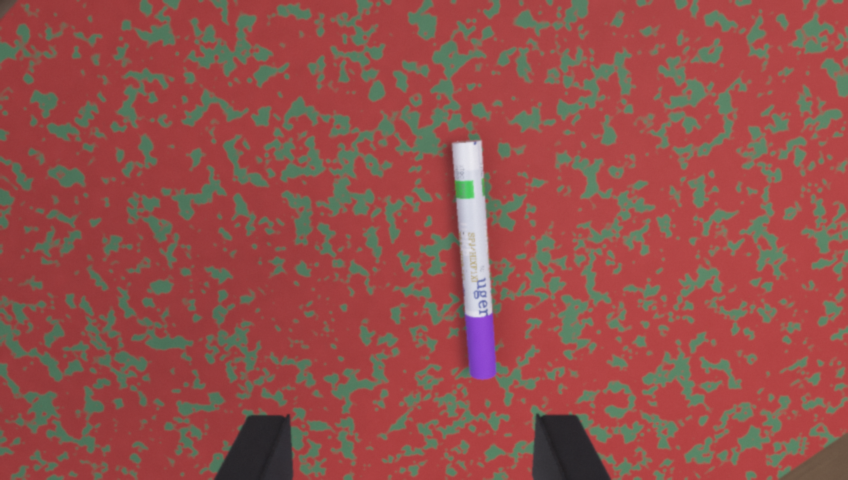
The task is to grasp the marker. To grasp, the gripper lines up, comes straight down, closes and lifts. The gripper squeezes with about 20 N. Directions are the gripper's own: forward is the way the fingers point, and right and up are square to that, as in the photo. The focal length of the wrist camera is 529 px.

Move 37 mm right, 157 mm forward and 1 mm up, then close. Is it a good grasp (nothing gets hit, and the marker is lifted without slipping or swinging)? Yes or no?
No

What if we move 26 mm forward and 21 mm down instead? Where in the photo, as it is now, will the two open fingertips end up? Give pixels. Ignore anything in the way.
[312, 452] and [512, 452]

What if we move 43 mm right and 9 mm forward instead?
[445, 425] and [670, 425]

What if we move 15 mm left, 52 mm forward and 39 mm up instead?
[278, 258] and [468, 259]

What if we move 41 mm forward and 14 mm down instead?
[318, 410] and [506, 410]
